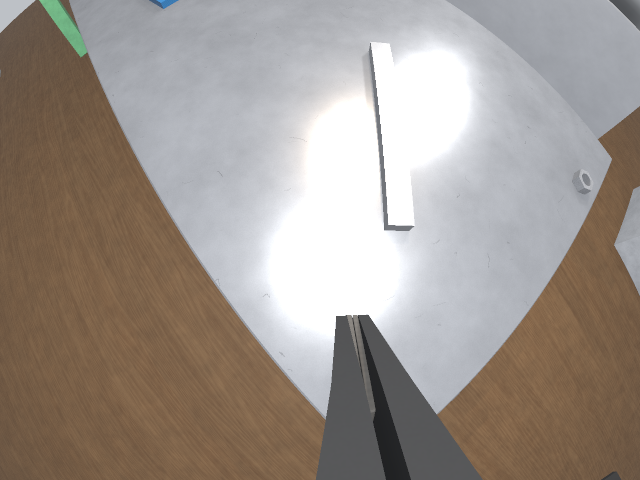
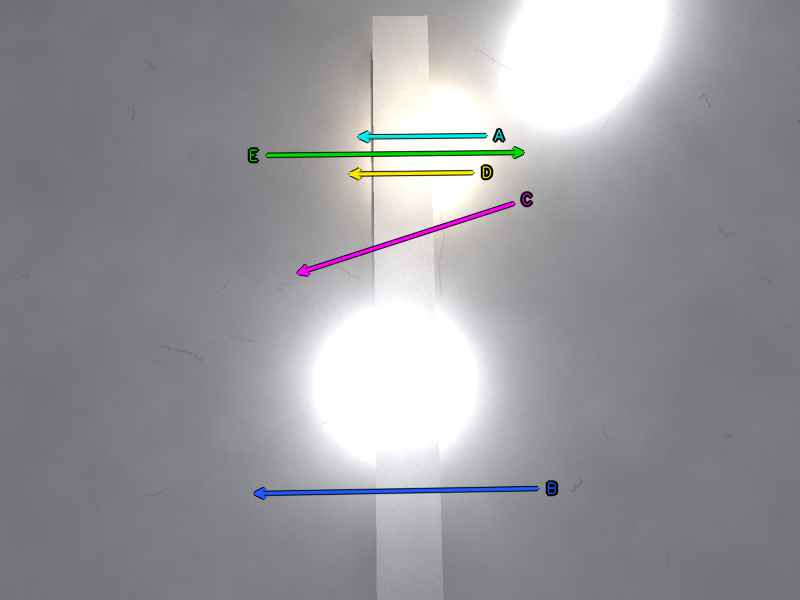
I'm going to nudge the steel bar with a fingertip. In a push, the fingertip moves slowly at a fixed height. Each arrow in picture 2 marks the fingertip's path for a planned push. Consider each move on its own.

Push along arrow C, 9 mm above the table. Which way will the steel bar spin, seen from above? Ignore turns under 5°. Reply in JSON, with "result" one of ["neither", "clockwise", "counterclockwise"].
{"result": "counterclockwise"}

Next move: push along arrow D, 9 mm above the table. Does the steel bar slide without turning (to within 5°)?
No

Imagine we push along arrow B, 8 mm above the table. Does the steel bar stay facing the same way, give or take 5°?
No

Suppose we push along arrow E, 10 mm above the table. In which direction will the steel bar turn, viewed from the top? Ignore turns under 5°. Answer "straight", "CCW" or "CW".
CW
